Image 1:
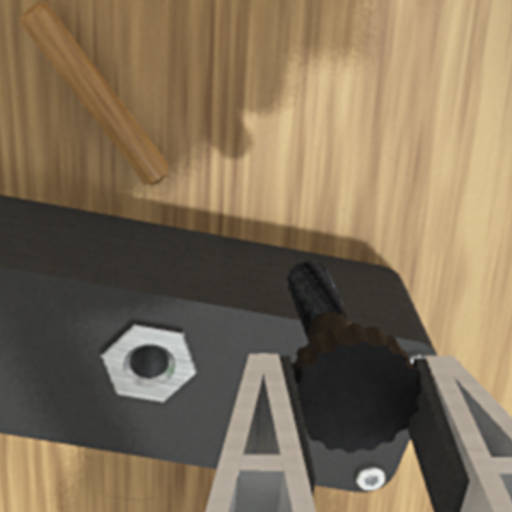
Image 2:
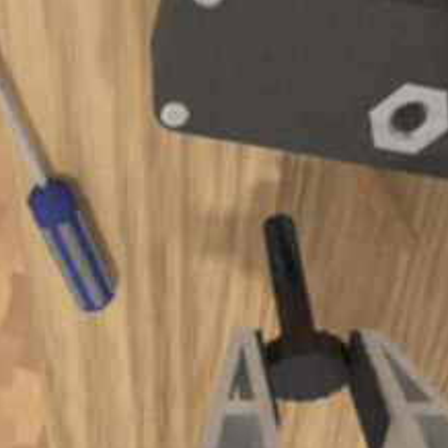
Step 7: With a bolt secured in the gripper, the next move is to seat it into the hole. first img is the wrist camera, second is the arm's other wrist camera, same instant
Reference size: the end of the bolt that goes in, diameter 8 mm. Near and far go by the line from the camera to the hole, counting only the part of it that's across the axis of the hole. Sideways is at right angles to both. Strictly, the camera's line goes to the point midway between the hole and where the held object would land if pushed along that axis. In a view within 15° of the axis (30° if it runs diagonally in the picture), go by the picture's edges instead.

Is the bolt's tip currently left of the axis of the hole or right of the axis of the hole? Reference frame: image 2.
Left
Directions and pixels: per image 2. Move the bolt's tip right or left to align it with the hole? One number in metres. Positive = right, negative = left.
0.0370
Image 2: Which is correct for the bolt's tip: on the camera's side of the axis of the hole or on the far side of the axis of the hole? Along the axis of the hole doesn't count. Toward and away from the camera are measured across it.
Far side
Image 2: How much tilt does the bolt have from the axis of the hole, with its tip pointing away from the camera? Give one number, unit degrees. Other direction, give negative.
-6
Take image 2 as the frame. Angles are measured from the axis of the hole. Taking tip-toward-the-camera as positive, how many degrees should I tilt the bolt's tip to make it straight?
-6 degrees
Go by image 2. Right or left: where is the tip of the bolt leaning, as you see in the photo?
right
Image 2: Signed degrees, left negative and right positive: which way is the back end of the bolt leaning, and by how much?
-3°
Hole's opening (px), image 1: (149, 365)
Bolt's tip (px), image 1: (307, 278)
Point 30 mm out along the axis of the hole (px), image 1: (154, 460)
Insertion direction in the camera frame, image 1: [0.01, -0.49, 0.87]
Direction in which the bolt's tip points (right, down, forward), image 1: [0.01, -0.38, 0.93]
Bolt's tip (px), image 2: (278, 223)
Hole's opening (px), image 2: (411, 120)
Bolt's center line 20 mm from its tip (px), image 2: (289, 286)
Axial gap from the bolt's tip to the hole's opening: 0.0073 m
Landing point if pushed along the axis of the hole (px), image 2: (274, 205)
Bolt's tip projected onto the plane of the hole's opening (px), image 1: (301, 259)
